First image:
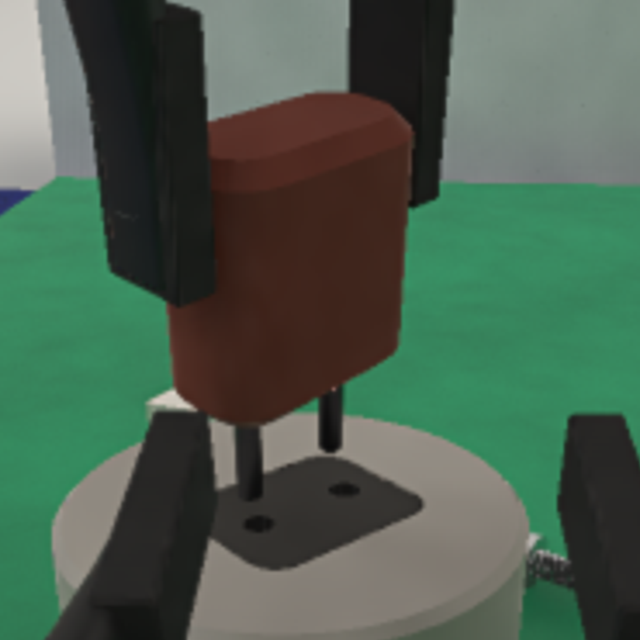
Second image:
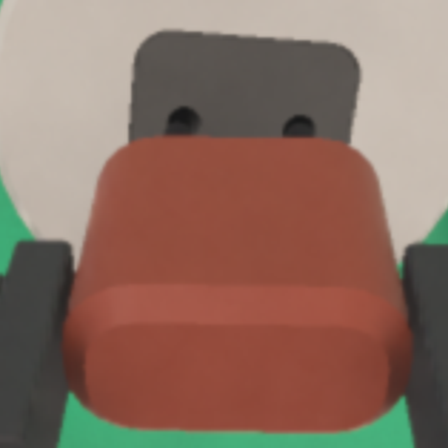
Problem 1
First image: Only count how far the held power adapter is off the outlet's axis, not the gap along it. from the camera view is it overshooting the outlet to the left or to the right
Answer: to the left
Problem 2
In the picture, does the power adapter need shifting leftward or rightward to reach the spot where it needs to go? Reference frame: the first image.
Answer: It needs shifting rightward.
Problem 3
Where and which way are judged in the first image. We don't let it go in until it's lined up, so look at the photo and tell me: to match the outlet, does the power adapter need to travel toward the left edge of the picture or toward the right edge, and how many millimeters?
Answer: Toward the right edge, 1.9 mm
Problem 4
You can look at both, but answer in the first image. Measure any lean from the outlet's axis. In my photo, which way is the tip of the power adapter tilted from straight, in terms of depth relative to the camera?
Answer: Away from the camera
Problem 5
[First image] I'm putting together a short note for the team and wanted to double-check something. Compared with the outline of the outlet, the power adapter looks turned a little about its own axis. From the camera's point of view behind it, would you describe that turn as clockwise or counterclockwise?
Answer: Counterclockwise
